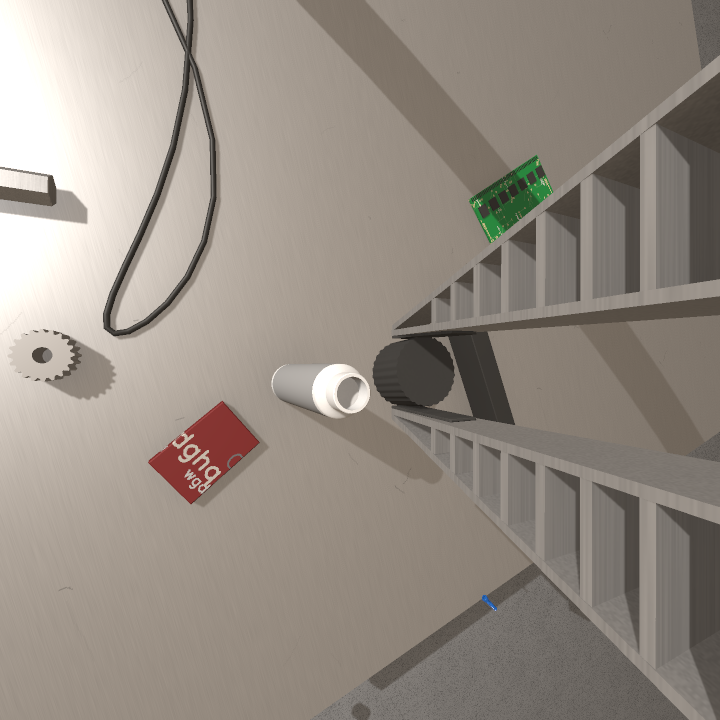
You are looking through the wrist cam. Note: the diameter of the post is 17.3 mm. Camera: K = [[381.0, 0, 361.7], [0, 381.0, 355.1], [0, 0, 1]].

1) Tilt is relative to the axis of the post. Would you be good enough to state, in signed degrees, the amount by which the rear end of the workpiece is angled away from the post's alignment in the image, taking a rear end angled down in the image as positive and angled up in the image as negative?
-4°
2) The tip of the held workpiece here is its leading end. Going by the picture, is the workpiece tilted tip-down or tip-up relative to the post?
tip-down
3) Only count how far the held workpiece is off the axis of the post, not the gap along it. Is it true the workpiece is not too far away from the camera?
No
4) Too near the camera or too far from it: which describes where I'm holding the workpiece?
Too far from it.
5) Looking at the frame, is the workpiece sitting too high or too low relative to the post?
Too high
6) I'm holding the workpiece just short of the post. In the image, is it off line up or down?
up
